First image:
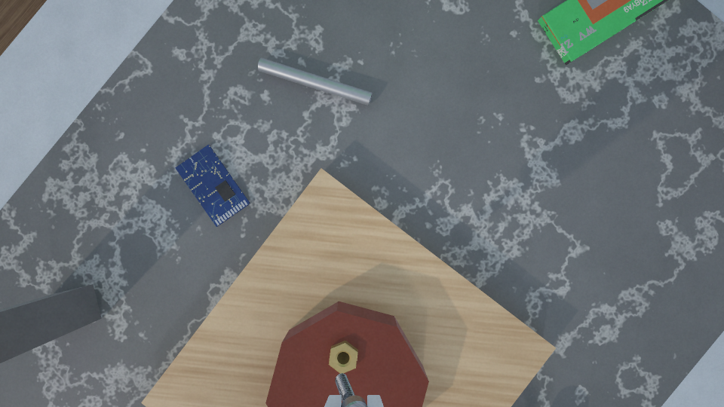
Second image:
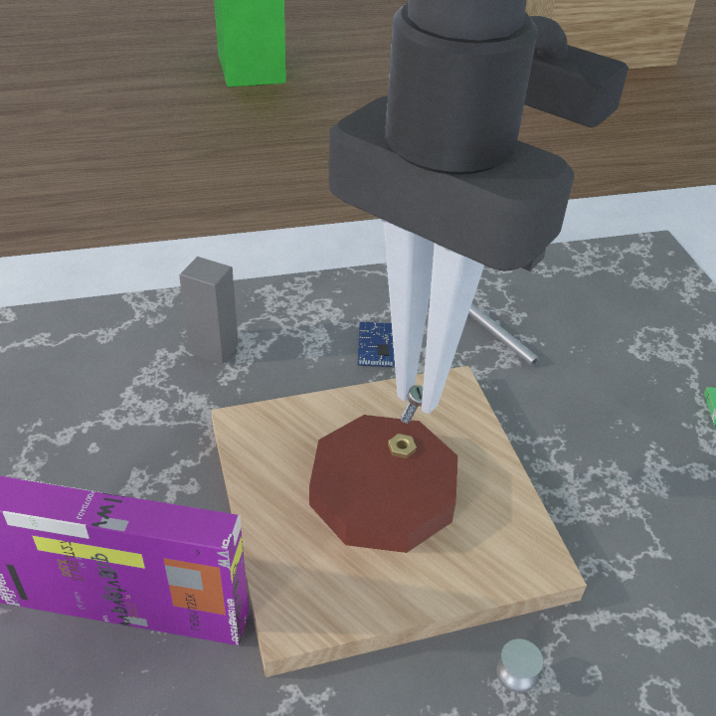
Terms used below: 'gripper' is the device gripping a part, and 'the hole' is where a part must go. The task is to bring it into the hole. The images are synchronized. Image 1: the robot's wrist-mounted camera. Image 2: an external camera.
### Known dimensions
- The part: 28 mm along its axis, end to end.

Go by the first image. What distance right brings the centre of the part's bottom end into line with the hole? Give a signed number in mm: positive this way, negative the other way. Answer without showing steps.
-0.1
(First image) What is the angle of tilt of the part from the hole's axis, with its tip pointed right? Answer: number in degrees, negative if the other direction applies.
-16
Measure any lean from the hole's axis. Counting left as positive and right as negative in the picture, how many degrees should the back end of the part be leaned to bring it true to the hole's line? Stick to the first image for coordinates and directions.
16°
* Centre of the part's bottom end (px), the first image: (341, 379)
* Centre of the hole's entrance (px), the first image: (343, 358)
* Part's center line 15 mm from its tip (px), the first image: (348, 397)
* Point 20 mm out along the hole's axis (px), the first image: (340, 377)
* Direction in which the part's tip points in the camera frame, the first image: [-0.27, -0.04, 0.96]
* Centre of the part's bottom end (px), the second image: (405, 418)
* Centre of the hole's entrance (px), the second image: (402, 443)
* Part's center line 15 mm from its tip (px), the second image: (412, 405)
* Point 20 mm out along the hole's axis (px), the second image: (405, 420)
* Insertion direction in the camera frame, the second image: [-0.04, 0.73, 0.68]
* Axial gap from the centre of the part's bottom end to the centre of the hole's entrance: 21.6 mm
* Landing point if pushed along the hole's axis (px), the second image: (402, 443)
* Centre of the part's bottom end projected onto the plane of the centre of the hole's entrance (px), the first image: (343, 358)
